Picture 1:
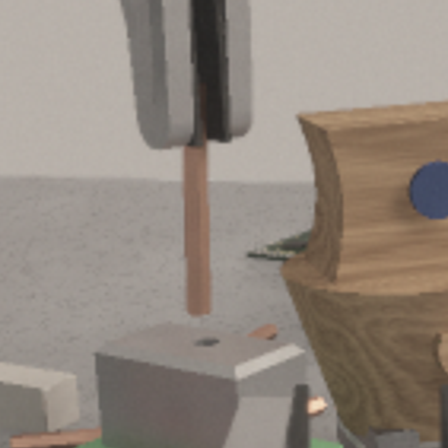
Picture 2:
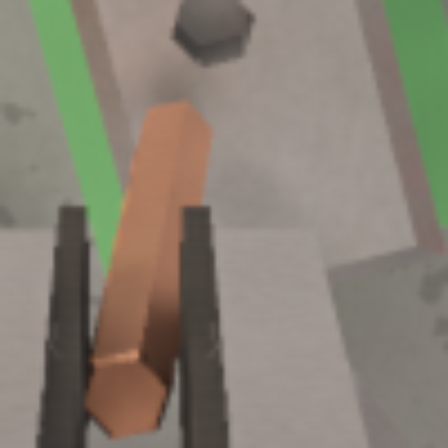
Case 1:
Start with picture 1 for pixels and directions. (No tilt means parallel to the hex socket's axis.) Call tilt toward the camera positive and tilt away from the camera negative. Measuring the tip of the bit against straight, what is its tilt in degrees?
+3°

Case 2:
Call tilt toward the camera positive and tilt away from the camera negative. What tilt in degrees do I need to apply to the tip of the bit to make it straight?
-3°

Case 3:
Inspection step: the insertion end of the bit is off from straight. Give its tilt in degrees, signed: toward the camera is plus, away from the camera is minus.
3°

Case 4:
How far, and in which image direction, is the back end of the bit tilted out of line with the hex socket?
3° to the right

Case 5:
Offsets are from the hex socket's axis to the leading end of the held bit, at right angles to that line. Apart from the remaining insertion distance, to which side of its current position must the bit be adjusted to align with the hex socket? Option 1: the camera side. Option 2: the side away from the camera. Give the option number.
1

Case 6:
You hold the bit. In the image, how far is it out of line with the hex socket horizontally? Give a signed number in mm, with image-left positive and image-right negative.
+1.0 mm

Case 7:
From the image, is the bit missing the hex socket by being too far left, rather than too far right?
Yes

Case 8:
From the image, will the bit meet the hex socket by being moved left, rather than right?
No
